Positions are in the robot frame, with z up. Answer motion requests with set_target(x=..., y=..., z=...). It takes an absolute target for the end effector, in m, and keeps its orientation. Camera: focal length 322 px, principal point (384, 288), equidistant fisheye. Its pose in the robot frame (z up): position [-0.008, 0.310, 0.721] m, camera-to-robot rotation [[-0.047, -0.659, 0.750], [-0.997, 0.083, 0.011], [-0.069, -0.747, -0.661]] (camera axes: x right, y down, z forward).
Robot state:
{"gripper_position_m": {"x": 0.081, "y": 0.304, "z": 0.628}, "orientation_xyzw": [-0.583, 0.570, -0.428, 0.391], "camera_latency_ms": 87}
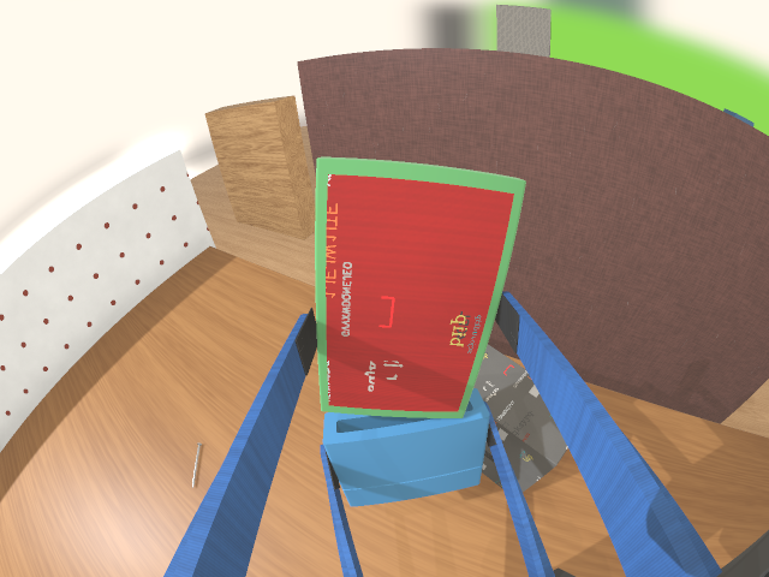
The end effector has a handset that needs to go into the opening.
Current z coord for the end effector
0.628
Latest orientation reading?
[-0.583, 0.570, -0.428, 0.391]
